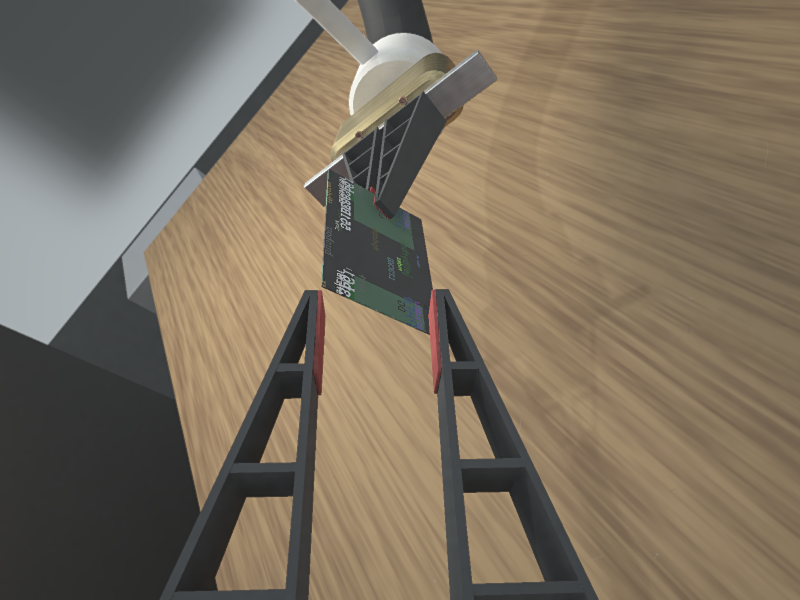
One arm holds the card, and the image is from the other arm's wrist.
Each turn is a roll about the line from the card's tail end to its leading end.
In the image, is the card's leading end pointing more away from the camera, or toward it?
toward
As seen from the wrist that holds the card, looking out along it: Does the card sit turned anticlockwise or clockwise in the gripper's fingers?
clockwise
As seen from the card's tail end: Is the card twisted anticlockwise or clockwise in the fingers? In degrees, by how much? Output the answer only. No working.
clockwise, 16 degrees
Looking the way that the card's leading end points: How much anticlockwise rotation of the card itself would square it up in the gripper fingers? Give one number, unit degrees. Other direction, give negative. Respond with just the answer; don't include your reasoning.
16
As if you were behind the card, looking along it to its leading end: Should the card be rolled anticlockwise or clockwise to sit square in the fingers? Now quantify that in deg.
anticlockwise, 16 degrees
